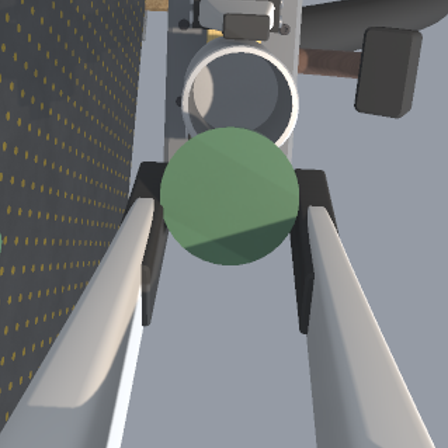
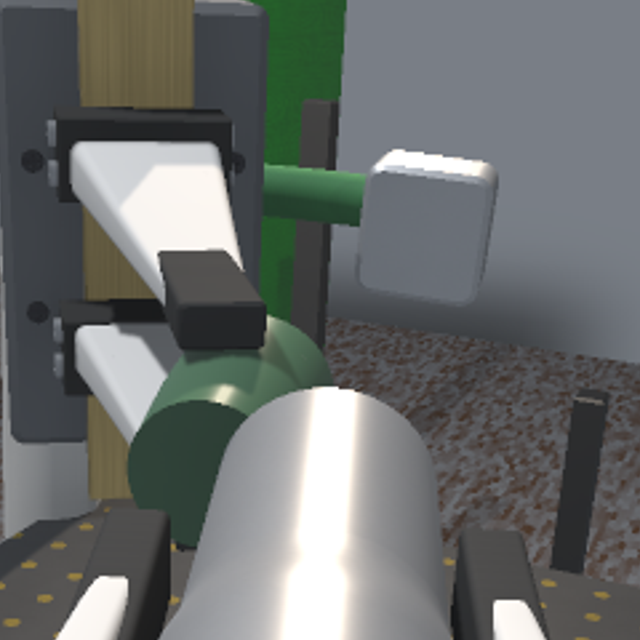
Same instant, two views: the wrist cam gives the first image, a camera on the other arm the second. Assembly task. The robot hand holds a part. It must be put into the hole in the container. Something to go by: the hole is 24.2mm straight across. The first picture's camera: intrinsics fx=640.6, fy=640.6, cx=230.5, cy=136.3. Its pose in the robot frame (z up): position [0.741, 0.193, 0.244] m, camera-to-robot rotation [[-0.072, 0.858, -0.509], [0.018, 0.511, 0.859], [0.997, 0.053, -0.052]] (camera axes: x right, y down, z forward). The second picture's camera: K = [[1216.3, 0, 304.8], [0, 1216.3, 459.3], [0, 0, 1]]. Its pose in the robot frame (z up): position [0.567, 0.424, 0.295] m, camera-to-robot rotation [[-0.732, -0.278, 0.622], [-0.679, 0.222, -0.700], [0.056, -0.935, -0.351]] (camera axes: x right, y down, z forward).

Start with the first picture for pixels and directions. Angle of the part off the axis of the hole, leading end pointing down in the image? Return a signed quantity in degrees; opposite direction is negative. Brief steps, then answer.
Leading end at (236,172)
30 mm back along its center line: (230,192)
If it were straight, that would be at (241,207)
The difference has a component of 14.3 px up in the image
At about 5.21 px/mm, that's 14.3 / 5.21 = 2.7 mm
Its back end leans asin(2.7 / 30) = 5° that way, so its leading end points down in the image
=> 5
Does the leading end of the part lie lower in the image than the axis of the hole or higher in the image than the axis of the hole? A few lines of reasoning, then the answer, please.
Leading end at (236,172), hole at (240,104)
Gap along the axis ≈ 1.2 mm
Pushed straight in, it lands at (236,171)
Its miss has a component of 66.6 px down in the image
Scale that way ≈ 4.24 px/mm
Offset = 66.6 / 4.24 = 15.7 mm
=> lower
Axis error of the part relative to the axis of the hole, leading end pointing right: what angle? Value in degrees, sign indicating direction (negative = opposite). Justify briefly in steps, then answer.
Leading end at (236,172)
30 mm back along its center line: (230,192)
If it were straight, that would be at (241,207)
The difference has a component of 10.6 px left
At about 5.36 px/mm, that's 10.6 / 5.36 = 2.0 mm
Its back end leans asin(2.0 / 30) = 4° that way, so its leading end points right
=> 4
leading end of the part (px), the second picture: (204,476)
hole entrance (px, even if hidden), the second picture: (327,487)
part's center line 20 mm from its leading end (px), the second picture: (235,425)
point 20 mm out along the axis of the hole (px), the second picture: (333,424)
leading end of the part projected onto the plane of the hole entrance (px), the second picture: (203,480)
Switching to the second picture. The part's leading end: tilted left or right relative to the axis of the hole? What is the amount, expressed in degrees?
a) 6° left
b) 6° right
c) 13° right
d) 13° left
a
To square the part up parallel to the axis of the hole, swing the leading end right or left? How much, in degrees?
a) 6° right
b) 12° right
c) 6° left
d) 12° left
a
